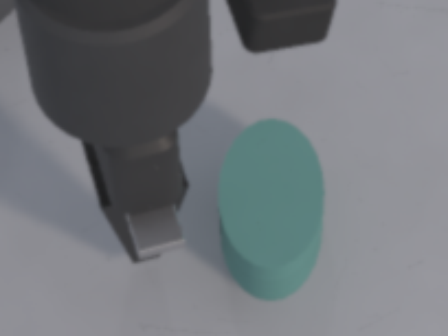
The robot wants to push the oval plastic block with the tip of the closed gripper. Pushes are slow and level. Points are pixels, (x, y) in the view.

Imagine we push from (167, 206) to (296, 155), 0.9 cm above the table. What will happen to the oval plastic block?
It slides, and turns clockwise by about 45° (seen from above).
